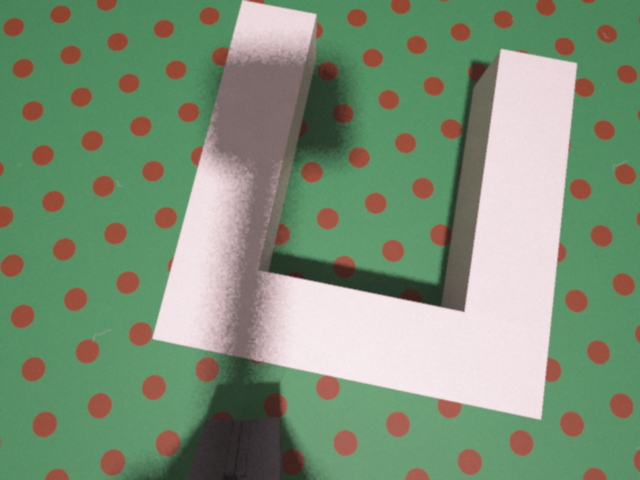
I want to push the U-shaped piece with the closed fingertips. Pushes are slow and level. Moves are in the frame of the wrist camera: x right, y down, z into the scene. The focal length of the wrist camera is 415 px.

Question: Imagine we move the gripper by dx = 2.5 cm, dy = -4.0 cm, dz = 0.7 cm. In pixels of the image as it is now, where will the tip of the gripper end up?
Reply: [331, 287]

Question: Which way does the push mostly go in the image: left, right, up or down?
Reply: up

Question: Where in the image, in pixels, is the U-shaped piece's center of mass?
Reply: [368, 229]

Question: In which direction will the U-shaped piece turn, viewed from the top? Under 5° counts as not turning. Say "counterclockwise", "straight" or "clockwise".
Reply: straight
